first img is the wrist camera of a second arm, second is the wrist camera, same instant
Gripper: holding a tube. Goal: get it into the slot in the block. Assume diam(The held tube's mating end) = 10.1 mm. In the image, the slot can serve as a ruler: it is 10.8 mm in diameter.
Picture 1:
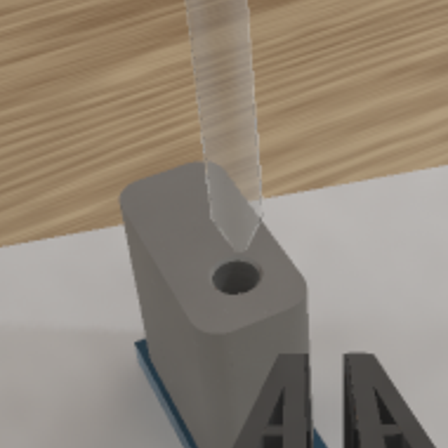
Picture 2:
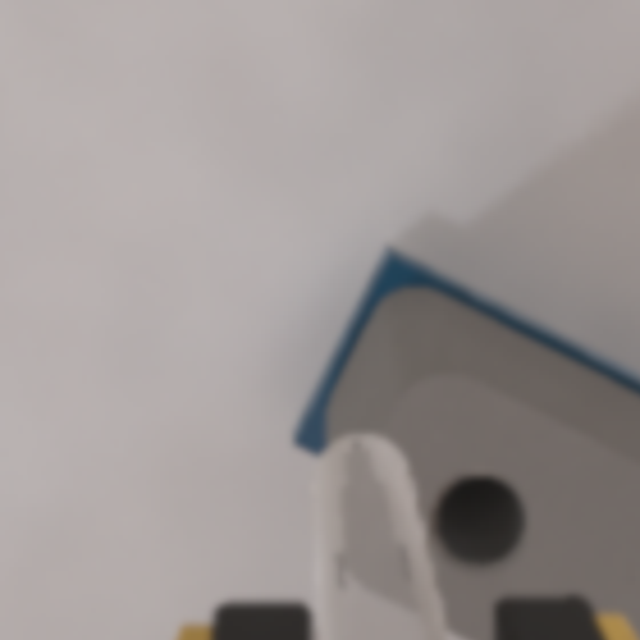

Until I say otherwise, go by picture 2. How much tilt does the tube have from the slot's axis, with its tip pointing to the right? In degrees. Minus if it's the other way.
0

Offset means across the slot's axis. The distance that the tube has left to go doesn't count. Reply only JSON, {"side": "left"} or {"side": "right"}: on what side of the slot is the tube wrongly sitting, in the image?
{"side": "left"}

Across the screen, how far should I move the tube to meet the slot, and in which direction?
12 mm to the right

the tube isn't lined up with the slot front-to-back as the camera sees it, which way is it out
forward, toward the camera

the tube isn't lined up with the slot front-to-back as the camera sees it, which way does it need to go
back, away from the camera
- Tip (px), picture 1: (240, 248)
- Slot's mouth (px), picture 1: (235, 274)
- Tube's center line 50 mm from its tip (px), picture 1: (219, 29)
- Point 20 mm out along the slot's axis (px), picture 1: (228, 209)
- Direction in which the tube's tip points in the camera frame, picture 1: [0.03, 0.75, 0.66]
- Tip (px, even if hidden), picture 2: (358, 460)
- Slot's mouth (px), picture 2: (481, 522)
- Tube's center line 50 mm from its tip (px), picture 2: (381, 626)
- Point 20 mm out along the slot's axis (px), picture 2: (499, 576)
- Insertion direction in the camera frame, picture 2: [-0.02, 0.04, 1.00]
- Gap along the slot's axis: 29 mm
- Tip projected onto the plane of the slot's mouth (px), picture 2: (349, 396)
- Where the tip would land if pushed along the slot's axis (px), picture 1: (250, 345)

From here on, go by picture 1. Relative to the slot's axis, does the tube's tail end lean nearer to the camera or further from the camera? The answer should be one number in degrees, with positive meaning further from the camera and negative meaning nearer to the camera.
0
